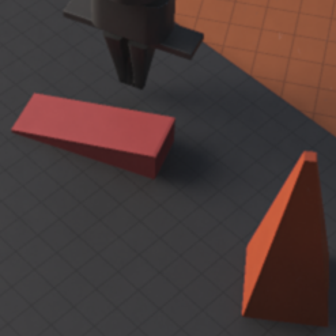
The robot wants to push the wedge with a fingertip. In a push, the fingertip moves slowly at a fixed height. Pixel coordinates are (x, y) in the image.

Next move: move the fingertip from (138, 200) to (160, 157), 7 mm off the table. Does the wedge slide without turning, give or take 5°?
No.
